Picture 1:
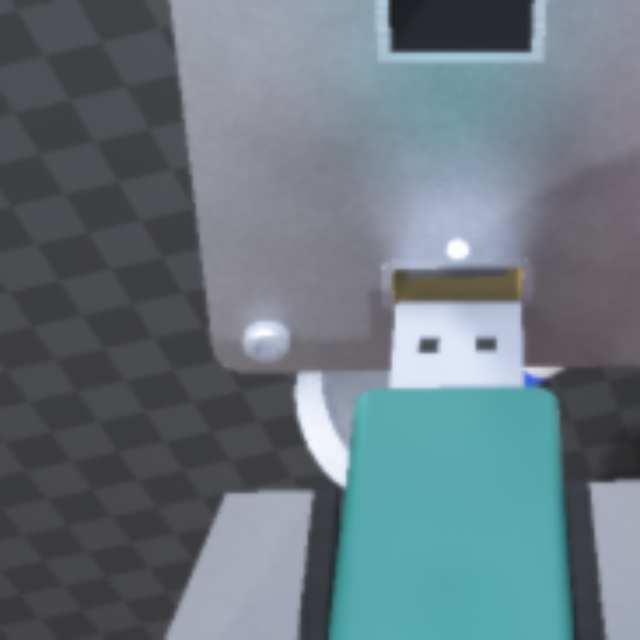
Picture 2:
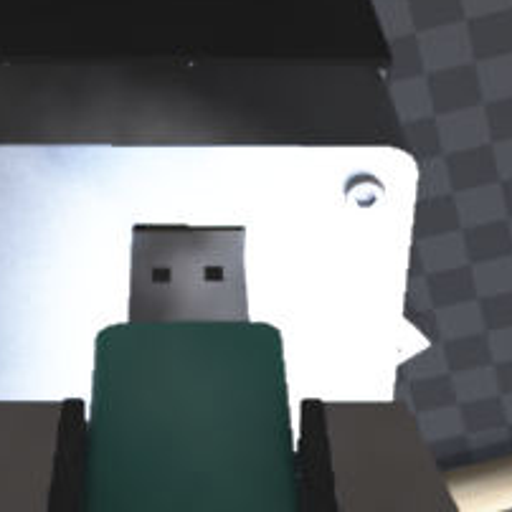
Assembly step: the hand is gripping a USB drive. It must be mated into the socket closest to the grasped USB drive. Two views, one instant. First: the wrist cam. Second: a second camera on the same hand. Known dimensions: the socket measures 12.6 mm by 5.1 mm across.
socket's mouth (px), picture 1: (457, 285)
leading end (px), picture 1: (458, 319)
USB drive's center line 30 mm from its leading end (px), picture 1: (452, 606)
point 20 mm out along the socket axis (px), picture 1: (457, 478)
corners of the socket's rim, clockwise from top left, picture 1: (392, 268), (522, 266), (520, 302), (392, 304)
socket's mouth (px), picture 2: (188, 242)
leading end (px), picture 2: (187, 244)
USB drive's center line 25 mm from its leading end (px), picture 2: (191, 482)
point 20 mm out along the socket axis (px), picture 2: (187, 395)
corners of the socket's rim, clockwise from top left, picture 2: (130, 223), (246, 223), (245, 260), (131, 260)
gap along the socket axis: 0.24 cm
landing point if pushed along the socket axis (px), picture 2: (187, 228)
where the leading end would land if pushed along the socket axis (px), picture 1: (458, 298)
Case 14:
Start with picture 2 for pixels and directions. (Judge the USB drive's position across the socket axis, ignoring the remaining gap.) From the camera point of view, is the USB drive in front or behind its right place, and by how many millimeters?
In front, 1.9 mm
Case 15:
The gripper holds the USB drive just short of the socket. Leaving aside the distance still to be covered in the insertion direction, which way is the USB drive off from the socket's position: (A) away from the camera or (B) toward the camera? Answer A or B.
B
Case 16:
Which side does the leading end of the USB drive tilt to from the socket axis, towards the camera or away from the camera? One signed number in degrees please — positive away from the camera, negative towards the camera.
-9
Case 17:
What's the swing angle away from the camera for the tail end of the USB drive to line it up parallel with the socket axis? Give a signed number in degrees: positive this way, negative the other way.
-9
